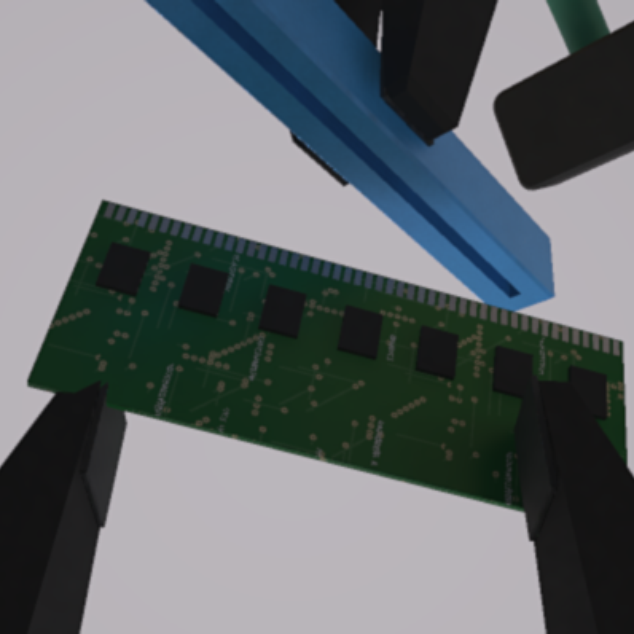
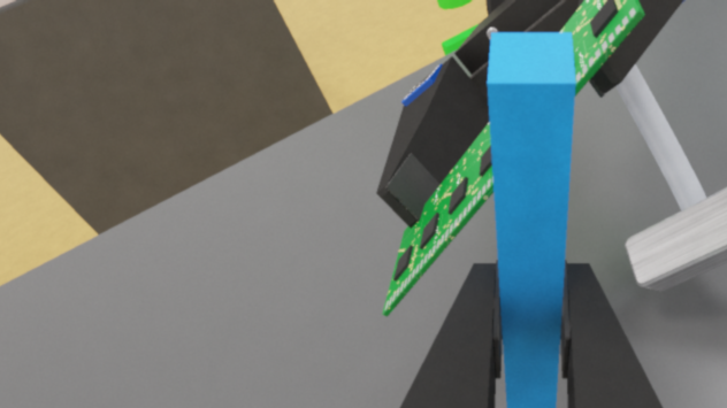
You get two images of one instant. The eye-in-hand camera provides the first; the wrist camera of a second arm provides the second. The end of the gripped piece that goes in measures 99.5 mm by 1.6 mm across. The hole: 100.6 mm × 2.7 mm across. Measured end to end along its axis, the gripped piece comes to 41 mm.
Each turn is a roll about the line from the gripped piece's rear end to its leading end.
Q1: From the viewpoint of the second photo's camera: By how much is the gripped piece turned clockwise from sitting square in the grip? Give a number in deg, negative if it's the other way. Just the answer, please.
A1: -11.8
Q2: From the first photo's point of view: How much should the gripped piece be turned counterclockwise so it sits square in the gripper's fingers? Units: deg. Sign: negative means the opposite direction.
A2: 11.8
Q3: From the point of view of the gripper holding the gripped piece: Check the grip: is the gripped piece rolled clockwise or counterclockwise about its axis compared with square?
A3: Clockwise
